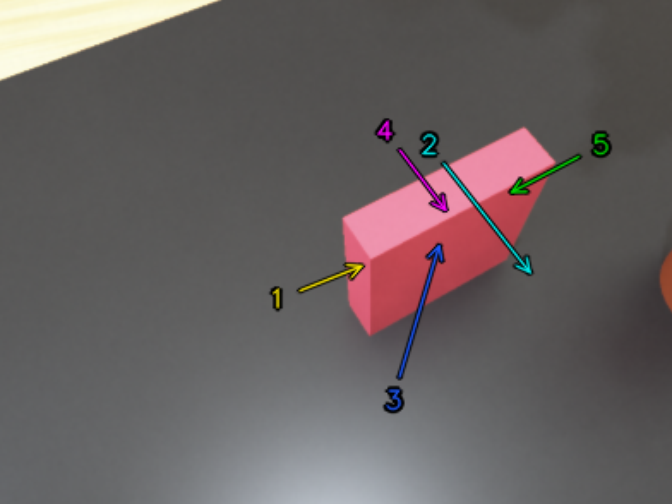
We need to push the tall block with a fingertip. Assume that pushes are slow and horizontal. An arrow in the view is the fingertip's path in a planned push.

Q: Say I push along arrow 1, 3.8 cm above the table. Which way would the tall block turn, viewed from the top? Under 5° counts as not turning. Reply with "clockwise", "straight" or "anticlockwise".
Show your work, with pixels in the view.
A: The push goes from (299, 290) to (361, 266).
In the view, it goes mostly right.
The center of mass is at (439, 242). Projected to the push's height, it's at (441, 233).
The push's line passes through the center of mass.
Pushing right, through the center of mass, slides it with almost no turn.
Answer: straight
